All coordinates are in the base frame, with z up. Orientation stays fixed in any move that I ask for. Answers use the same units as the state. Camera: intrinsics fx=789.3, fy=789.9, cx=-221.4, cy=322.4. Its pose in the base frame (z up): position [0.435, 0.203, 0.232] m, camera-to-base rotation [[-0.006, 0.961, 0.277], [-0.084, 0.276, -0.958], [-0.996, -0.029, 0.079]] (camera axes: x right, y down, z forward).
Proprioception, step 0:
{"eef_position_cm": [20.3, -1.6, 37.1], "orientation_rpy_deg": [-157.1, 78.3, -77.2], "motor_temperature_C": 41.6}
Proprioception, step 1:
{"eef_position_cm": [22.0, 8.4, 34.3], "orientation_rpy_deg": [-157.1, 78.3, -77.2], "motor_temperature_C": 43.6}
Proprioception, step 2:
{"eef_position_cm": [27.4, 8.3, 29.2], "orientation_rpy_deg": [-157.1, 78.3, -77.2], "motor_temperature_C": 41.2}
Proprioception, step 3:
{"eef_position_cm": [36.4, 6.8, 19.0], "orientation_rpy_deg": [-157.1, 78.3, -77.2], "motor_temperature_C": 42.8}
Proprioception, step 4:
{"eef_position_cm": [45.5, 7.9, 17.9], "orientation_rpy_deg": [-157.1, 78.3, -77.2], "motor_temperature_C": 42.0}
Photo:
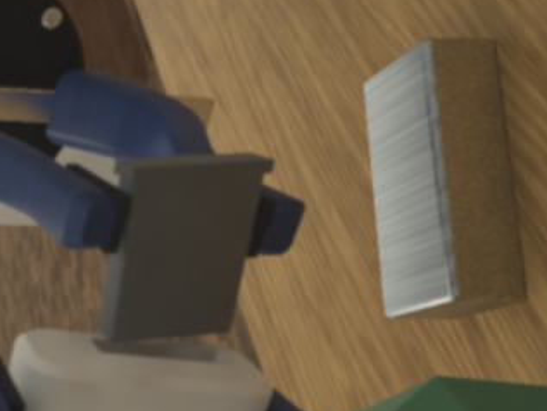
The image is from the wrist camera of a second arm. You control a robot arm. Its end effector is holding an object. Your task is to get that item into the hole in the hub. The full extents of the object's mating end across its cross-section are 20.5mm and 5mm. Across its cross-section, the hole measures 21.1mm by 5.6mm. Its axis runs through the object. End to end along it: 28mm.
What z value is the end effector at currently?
17.9
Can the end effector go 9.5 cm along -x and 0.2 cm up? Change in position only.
[-9.5, 0.0, 0.2]
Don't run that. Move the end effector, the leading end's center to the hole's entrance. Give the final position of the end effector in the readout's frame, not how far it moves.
[45.8, 8.1, 18.0]
